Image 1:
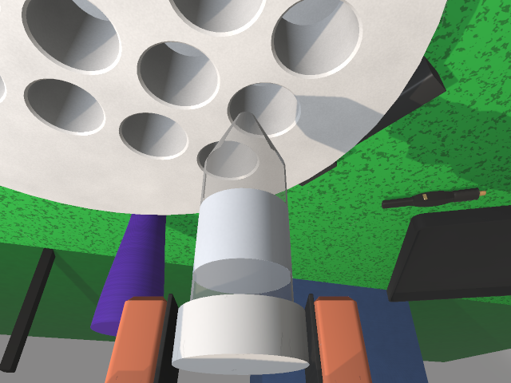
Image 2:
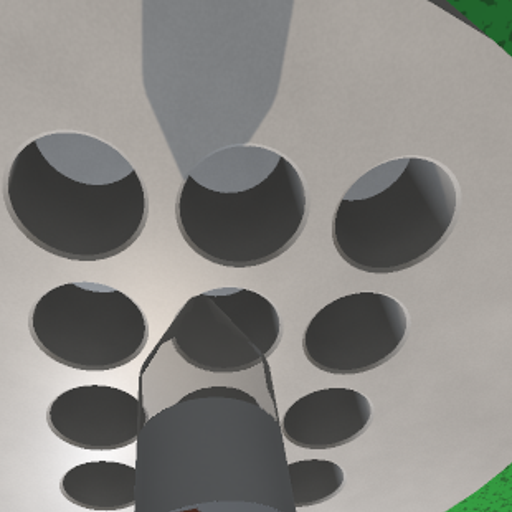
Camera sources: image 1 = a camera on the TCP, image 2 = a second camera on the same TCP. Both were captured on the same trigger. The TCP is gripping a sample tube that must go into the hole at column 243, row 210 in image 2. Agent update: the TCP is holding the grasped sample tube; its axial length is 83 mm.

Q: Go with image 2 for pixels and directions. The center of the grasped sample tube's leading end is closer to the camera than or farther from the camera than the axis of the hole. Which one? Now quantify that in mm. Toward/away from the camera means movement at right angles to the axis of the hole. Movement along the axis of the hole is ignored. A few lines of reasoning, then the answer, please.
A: Image 2: tip at (199, 306), hole at (243, 210)
Image 1: tip at (246, 118), hole at (264, 112)
Let g be the gap along the axis, d the offset away from image 2's camera, and s the offset to the right in image 2
s ≈ -13.1 mm
In image 2 it looks 19.1 mm out along the axis: 0.51 g + 0.86 d + 0.07 s = 19.1
In image 1 it looks 1.9 mm out along the axis: 0.68 g - 0.23 d + 0.7 s = 1.9
Solving: g = 20.1 mm, d = 11.3 mm
So: Farther, 11.3 mm
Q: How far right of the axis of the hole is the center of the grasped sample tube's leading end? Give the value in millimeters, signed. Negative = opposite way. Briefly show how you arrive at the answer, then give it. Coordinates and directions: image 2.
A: Tip at (199, 306), hole at (243, 210)
Gap along the axis ≈ 20.1 mm
Pushed straight in, it lands at (196, 257)
Its miss has a component of 52.6 px left
Scale that way ≈ 4.02 px/mm
Offset = 52.6 / 4.02 = 13.1 mm
So: -13.1
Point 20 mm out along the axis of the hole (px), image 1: (264, 146)
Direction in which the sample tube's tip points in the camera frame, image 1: [0.00, -0.83, 0.57]
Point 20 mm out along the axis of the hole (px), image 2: (252, 258)
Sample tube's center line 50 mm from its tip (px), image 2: (213, 486)
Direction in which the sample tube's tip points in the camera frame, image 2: [-0.10, -0.73, 0.67]
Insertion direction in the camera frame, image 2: [-0.10, -0.73, 0.67]
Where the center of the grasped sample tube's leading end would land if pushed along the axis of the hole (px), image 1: (246, 83)
